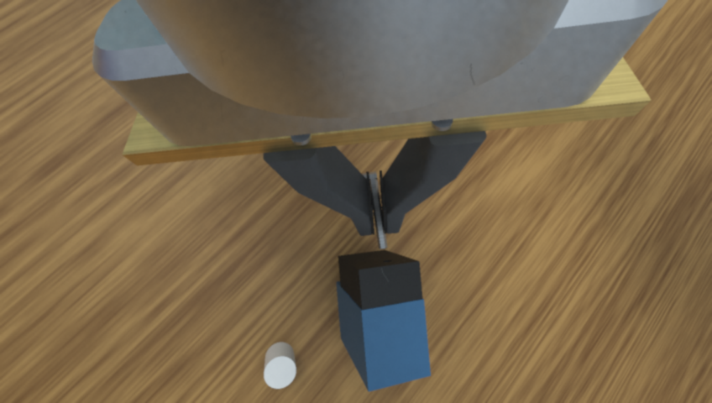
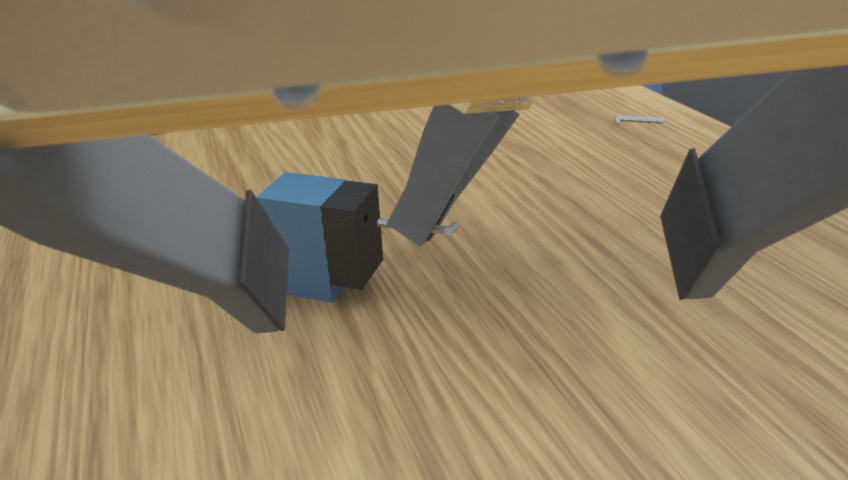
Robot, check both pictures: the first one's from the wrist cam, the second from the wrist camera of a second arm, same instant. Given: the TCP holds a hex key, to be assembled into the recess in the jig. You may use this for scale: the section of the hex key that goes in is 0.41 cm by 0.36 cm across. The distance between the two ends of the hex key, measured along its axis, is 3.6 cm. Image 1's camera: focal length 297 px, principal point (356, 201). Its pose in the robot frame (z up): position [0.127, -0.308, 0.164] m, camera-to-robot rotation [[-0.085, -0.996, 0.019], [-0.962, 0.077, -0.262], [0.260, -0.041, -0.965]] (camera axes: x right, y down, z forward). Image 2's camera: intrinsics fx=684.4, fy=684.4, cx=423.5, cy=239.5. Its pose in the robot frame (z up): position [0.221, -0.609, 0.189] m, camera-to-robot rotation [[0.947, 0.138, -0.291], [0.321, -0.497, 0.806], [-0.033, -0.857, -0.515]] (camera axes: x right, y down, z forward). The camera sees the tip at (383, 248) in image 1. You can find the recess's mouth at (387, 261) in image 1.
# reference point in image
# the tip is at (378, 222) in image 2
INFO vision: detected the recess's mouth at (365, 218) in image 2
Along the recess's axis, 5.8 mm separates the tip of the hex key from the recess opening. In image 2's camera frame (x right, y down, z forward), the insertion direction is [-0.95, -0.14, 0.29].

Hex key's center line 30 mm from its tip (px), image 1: (373, 184)
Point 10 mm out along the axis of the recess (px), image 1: (385, 239)
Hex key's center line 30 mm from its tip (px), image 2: (440, 229)
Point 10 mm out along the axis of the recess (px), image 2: (385, 221)
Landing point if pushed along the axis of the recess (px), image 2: (366, 221)
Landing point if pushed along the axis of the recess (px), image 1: (384, 260)
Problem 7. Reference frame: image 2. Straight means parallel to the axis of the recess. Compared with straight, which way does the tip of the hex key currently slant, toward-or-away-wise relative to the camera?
Toward the camera
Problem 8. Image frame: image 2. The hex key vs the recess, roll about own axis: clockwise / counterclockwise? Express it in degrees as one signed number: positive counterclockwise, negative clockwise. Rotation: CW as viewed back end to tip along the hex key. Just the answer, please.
-19.2
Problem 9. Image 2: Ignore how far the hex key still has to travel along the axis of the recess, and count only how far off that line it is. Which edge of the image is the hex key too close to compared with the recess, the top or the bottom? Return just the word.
bottom
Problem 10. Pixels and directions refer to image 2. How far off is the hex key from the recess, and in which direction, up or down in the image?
1.2 mm down
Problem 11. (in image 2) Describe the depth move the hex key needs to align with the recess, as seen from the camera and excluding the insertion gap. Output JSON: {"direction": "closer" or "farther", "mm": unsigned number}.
{"direction": "closer", "mm": 1.8}
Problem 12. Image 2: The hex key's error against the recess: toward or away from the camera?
Away
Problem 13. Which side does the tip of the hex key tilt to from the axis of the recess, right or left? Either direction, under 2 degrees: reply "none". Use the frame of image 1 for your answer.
Right
